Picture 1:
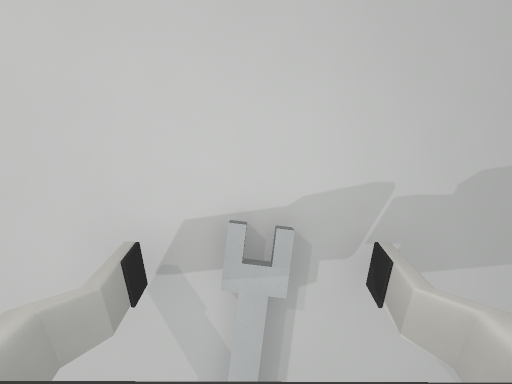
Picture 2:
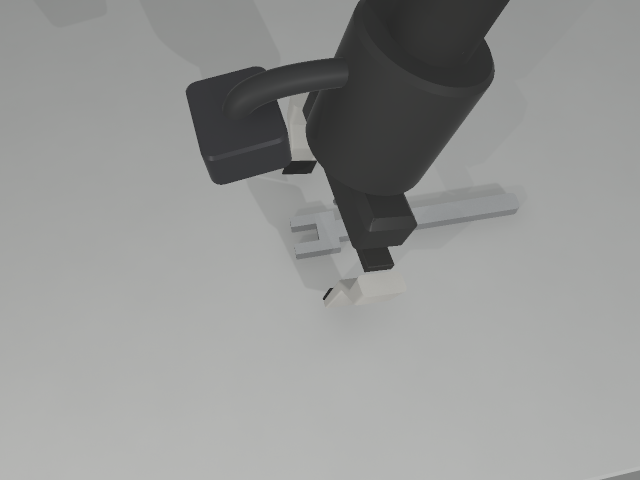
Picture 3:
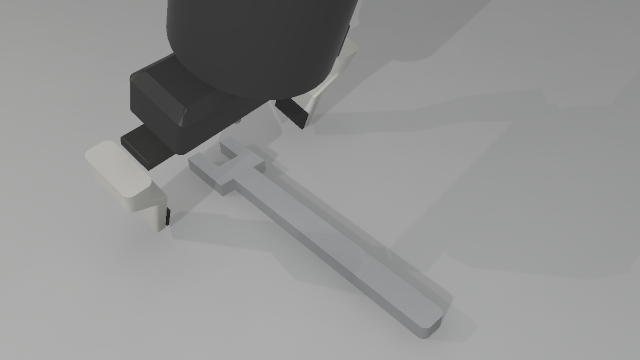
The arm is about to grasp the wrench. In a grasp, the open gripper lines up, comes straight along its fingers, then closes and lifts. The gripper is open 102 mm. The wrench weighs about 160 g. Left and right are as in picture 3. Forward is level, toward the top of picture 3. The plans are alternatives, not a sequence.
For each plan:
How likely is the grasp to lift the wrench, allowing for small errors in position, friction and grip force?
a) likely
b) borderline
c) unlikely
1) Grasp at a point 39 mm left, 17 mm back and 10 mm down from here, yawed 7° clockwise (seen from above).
c
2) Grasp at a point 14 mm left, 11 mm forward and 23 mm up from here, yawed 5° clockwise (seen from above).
c
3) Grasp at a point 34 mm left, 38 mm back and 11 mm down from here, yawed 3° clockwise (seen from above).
c
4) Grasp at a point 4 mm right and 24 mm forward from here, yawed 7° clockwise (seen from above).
b
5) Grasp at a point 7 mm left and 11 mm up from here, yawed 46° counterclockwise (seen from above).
c
